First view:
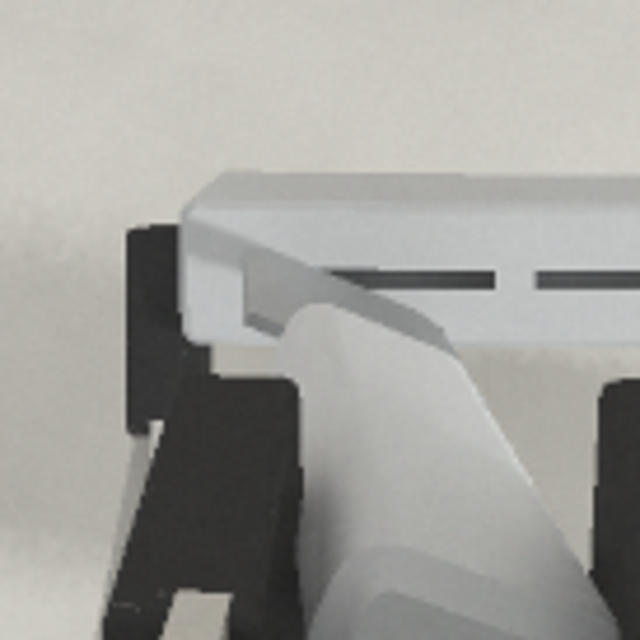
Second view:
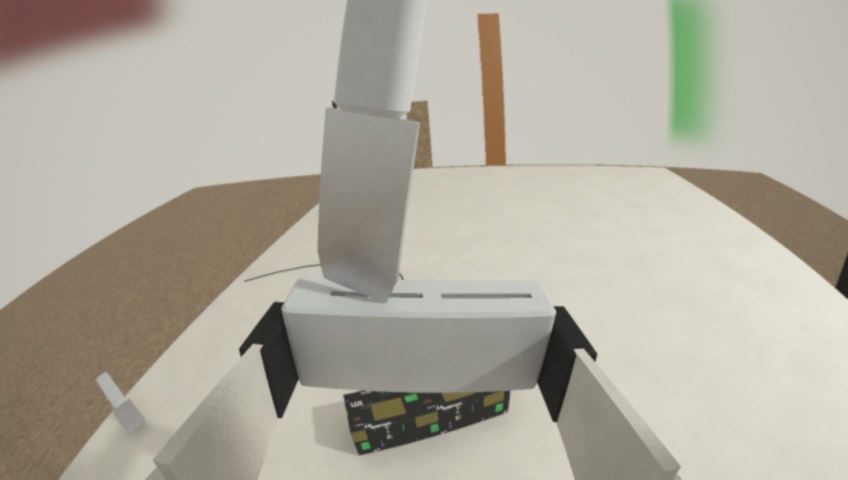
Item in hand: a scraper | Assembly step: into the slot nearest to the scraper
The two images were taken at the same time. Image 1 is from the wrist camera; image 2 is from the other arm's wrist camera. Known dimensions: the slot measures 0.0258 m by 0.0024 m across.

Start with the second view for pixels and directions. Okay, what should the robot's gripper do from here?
Swing the scraper's rear end 7.3 degrees left, pivoting on its tip. Turn it 23.6 degrees counterclockwise, as seen from its rear end. Shift the scraper 6.1 mm right and 1.2 mm closer to the camera. Then push it straight in.

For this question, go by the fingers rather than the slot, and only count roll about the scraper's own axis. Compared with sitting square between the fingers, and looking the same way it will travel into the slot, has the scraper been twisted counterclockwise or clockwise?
clockwise

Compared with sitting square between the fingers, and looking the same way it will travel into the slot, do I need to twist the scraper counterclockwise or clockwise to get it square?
counterclockwise
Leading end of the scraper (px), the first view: [337, 280]
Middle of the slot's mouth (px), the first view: [388, 279]
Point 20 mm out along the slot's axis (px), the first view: [381, 312]
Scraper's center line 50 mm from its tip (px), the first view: [370, 375]
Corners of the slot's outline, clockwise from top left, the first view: [282, 268], [494, 270], [494, 290], [282, 287]
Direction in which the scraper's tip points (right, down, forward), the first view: [-0.12, -0.04, 0.99]
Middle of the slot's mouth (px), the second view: [376, 294]
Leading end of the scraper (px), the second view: [354, 289]
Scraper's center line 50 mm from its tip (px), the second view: [371, 102]
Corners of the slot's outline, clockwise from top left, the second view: [331, 291], [423, 293], [423, 298], [329, 295]
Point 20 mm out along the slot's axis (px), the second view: [373, 227]
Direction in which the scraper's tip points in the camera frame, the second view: [-0.15, 0.90, 0.41]
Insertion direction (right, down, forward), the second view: [-0.02, 0.91, 0.42]
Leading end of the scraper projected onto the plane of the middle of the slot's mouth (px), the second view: [354, 293]
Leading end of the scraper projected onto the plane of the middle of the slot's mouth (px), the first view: [337, 278]

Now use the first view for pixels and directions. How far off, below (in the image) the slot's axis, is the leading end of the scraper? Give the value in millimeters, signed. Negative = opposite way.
-0.2

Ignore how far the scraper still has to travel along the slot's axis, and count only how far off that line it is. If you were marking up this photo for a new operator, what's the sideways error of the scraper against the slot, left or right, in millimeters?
Left, 6.2 mm
